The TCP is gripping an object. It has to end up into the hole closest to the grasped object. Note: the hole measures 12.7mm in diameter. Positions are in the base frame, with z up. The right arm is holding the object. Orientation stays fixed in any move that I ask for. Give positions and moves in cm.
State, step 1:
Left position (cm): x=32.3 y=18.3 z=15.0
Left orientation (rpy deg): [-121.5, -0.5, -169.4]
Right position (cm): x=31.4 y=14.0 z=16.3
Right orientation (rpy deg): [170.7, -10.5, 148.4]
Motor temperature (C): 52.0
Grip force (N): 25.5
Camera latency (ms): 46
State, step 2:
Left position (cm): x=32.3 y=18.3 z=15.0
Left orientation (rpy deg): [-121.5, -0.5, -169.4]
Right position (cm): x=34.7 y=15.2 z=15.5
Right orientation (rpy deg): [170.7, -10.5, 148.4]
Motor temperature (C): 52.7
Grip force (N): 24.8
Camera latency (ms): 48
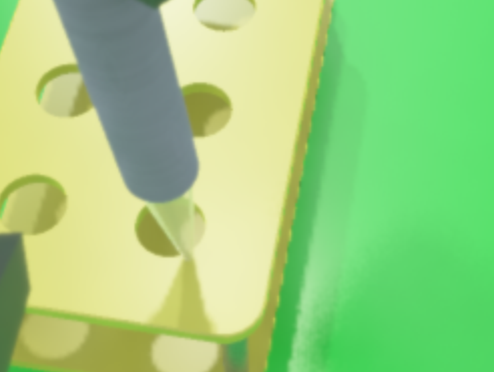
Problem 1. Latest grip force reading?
24.8 N

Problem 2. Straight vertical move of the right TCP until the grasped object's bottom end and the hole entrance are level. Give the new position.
x=34.7 y=15.2 z=15.5

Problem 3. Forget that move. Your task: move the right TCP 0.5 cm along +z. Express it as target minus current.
x=0.0 y=0.0 z=0.5

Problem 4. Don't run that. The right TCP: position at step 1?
x=31.4 y=14.0 z=16.3
